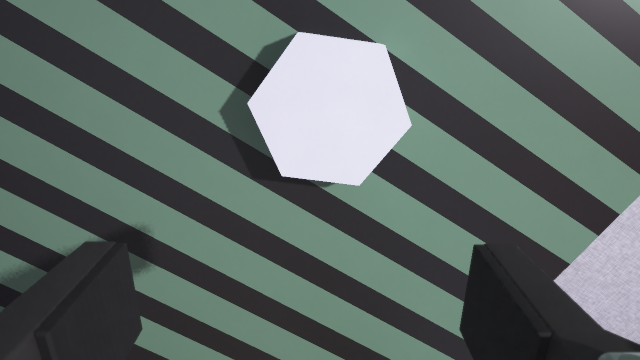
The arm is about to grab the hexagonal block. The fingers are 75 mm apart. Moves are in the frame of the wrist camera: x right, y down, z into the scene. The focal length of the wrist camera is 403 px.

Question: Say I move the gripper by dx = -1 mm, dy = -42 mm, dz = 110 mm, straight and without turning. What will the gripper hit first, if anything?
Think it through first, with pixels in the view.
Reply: Path of the gripper's tip: (301, 287) to (309, 144)
Height above the table: 122 mm to 4 mm
After 107 mm, a finger hits the hexagonal block at (388, 151).
Answer: The hexagonal block

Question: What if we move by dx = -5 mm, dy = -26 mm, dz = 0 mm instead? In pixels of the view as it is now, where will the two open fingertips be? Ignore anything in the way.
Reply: (113, 171) and (443, 174)
